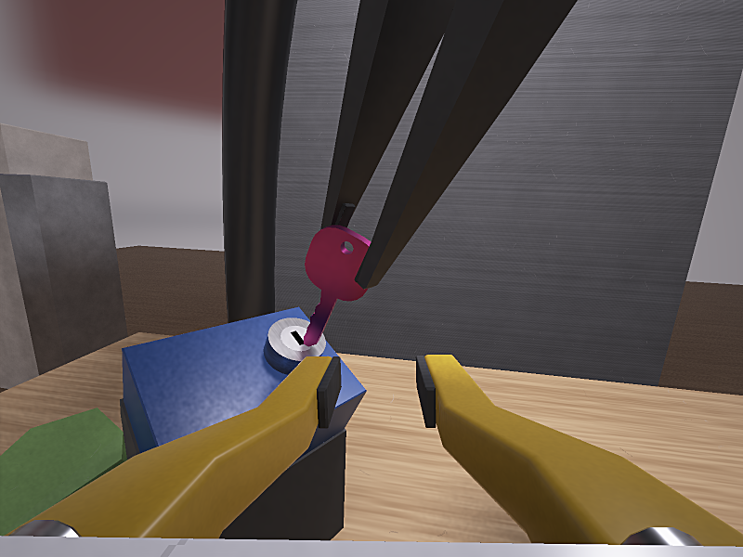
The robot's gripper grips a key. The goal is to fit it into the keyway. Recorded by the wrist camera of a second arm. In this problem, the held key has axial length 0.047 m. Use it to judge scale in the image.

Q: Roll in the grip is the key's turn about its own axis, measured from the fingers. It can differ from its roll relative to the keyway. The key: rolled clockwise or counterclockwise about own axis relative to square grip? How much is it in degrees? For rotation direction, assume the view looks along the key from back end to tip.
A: counterclockwise, 28°

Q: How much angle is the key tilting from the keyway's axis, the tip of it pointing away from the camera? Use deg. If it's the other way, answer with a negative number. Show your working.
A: Tip at (307, 343)
30 mm back along its center line: (335, 278)
If it were straight, that would be at (333, 278)
The difference has a component of 0.5 px away from the camera
At about 1.69 px/mm, that's 0.5 / 1.69 = 0.3 mm
Its back end leans asin(0.3 / 30) = 1° that way, so its tip points towards the camera
So: -1

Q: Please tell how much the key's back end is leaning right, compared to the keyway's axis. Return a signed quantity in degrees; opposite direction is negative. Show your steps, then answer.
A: Tip at (307, 343)
30 mm back along its center line: (335, 278)
If it were straight, that would be at (333, 278)
The difference has a component of 1.5 px right
At about 3.19 px/mm, that's 1.5 / 3.19 = 0.5 mm
Its back end leans asin(0.5 / 30) = 1° that way, so its tip points left
So: 1

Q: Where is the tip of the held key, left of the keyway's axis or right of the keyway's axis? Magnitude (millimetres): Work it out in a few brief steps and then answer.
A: Tip at (307, 343), keyway at (297, 338)
Gap along the axis ≈ 0.4 mm
Pushed straight in, it lands at (307, 344)
Its miss has a component of 11.2 px right
Scale that way ≈ 2.77 px/mm
Offset = 11.2 / 2.77 = 4.0 mm
So: right, 4.0 mm

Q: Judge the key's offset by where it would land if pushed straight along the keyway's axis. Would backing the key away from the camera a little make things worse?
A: No

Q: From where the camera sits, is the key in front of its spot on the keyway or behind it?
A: in front

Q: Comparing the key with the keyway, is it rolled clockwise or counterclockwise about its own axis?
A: counterclockwise

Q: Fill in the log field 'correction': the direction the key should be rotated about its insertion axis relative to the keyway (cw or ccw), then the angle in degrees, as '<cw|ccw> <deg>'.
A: cw 28
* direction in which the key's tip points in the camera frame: [-0.39, 0.79, 0.48]
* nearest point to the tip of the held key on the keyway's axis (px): (298, 337)
